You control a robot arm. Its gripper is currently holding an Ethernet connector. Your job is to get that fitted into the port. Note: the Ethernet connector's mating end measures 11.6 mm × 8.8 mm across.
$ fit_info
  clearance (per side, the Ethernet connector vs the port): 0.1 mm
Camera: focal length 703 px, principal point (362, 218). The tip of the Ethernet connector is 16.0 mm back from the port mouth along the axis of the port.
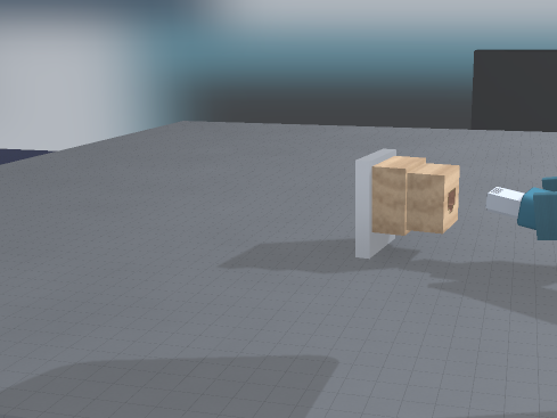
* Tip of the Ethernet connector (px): (490, 196)
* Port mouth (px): (451, 198)
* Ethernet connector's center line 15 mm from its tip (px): (524, 205)
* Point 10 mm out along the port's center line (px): (474, 200)
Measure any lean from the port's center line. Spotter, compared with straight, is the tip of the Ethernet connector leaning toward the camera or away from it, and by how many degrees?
Away from the camera, 5°
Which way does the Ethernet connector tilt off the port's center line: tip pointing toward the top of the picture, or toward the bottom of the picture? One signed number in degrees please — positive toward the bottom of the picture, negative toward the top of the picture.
-9
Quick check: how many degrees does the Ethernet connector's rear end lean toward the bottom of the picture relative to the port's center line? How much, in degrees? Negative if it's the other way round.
+9
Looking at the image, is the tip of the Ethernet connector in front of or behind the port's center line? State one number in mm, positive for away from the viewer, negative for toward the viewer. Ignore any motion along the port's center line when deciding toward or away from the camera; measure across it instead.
+2.9
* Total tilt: 11 deg
